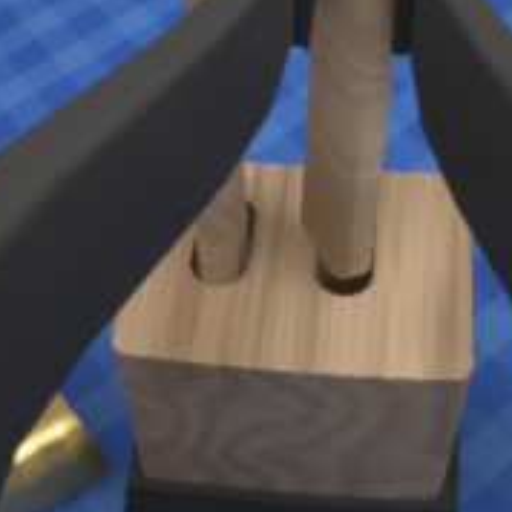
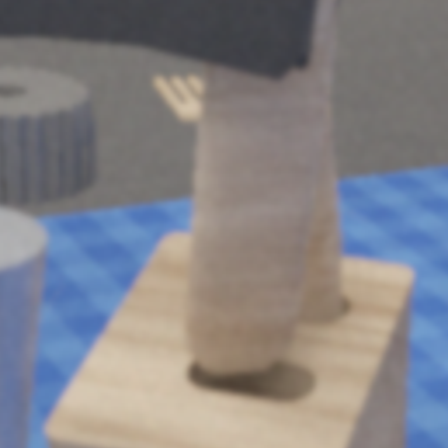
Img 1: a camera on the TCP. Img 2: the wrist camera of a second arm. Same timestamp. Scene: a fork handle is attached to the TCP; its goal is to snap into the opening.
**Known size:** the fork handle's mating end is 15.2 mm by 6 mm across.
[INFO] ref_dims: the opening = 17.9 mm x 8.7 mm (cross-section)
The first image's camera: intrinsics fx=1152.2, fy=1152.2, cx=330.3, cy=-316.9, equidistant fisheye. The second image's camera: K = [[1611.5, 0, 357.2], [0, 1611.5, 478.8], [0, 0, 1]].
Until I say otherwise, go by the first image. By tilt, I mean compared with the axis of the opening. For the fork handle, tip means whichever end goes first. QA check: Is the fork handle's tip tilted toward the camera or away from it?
The tip is tilted 7° toward the camera.
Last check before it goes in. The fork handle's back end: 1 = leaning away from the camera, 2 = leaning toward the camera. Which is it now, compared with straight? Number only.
1
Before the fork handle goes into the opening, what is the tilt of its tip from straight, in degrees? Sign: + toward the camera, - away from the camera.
+7°
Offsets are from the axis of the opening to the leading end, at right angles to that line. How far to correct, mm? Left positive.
-1.8 mm
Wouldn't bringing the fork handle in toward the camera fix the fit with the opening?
No
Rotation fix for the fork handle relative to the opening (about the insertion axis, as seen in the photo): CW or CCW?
CW
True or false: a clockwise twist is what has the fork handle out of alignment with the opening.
False
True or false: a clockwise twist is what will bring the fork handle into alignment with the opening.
True
